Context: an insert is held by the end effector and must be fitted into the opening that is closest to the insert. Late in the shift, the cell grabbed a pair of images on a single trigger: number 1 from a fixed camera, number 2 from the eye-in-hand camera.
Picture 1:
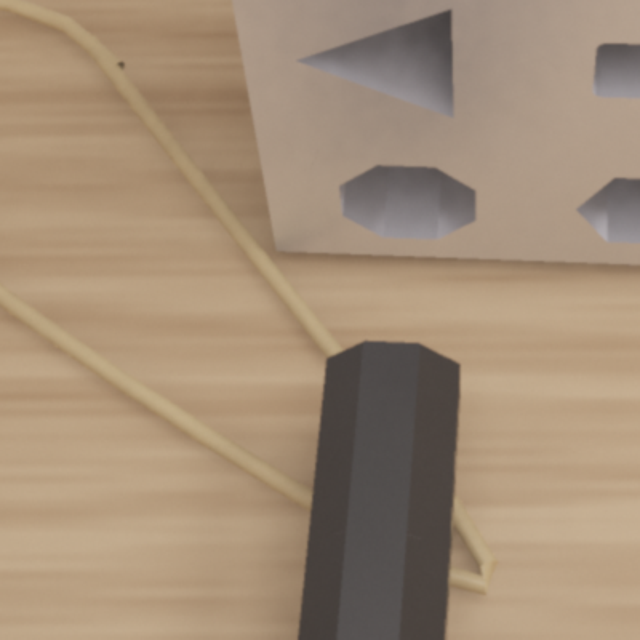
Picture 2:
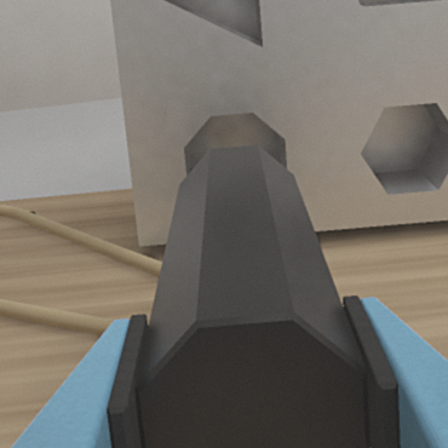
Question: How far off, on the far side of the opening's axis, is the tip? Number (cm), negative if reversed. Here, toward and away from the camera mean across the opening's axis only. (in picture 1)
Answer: 0.0

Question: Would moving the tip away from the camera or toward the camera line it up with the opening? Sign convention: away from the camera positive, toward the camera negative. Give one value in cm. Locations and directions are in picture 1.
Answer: 0.0

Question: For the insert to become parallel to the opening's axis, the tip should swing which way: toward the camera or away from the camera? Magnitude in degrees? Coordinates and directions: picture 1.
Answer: 0.1° toward
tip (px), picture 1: (394,371)
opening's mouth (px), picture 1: (408,203)
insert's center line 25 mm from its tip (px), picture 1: (385,483)
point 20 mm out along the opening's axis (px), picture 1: (402,282)
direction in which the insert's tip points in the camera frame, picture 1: [0.06, -0.84, 0.55]
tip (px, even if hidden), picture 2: (238,201)
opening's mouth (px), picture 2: (236,164)
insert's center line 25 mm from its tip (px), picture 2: (240,234)
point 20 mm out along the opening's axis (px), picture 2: (237,181)
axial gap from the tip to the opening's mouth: 4.1 cm
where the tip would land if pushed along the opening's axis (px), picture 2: (235,163)
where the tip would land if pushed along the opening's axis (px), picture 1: (406,202)
